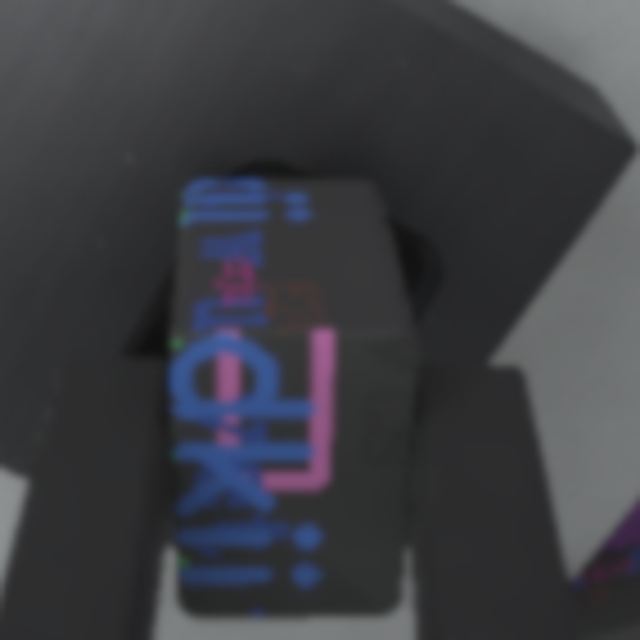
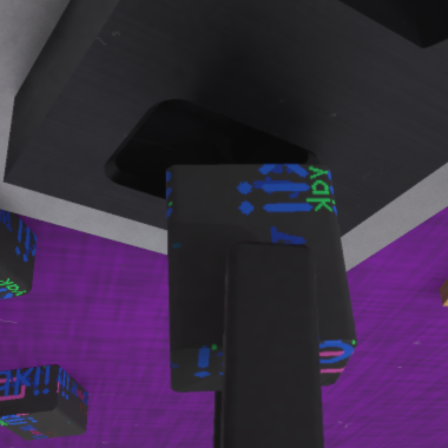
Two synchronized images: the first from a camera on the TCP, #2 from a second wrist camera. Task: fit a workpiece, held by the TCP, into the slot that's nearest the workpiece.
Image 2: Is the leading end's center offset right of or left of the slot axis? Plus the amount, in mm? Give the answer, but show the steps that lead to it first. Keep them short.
Leading end at (245, 196), slot at (213, 168)
Gap along the axis ≈ 6.5 mm
Pushed straight in, it lands at (243, 170)
Its miss has a component of 29.9 px right
Scale that way ≈ 4.94 px/mm
Offset = 29.9 / 4.94 = 6.1 mm
Answer: 6.1 mm right
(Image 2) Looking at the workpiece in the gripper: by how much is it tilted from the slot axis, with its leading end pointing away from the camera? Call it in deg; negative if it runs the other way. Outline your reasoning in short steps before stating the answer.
Leading end at (245, 196)
10 mm back along its center line: (248, 239)
If it were straight, that would be at (248, 239)
The difference has a component of 0.2 px away from the camera
At about 2.72 px/mm, that's 0.2 / 2.72 = 0.1 mm
Its tail end leans asin(0.1 / 10) = 1° that way, so its leading end points towards the camera
Answer: -1
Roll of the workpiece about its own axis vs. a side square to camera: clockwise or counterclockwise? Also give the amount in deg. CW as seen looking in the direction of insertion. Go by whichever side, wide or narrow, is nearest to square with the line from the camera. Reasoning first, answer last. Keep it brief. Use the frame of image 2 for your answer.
Across its leading end, its midline runs from (166, 197) to (321, 195)
Square to the camera, that would run from (167, 203) to (322, 189)
So it's rolled about 8° clockwise
Answer: 8° clockwise
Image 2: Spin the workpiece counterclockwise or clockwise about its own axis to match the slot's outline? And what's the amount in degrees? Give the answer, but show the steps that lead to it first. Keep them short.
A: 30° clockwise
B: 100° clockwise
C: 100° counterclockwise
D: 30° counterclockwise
Across its leading end, its midline runs from (166, 197) to (321, 195)
Matched to the slot, that would run from (176, 173) to (305, 216)
So it's rolled about 30° counterclockwise
Answer: A
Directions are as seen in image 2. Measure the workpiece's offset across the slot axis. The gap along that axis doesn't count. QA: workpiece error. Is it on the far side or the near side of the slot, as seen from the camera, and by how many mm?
Far side, 1.2 mm
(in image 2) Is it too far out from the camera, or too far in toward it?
Too far out from the camera, 1.2 mm.
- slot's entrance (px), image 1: (273, 330)
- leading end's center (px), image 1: (280, 308)
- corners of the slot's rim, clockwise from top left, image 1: (254, 163), (439, 263), (289, 479), (113, 394)
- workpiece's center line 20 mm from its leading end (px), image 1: (286, 396)
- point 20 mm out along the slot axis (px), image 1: (277, 418)
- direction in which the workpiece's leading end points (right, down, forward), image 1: [0.02, -0.43, 0.90]
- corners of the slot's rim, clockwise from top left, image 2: (168, 101), (317, 161), (247, 220), (107, 174)
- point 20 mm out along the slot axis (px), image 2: (217, 253)
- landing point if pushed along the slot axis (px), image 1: (278, 283)
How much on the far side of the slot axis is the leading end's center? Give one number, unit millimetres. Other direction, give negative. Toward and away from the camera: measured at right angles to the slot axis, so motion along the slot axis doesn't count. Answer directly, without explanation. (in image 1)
-6.1
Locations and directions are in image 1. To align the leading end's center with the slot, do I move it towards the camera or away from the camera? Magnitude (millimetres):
6.1 mm away
